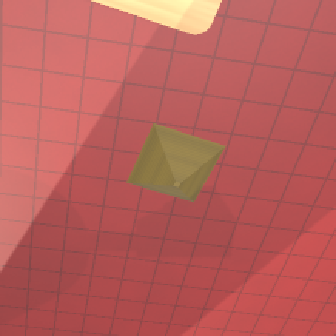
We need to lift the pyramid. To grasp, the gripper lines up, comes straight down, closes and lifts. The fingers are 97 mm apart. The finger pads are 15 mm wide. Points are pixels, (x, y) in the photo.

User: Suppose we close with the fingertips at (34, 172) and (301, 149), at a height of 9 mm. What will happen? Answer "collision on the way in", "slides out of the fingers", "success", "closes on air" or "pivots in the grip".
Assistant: slides out of the fingers
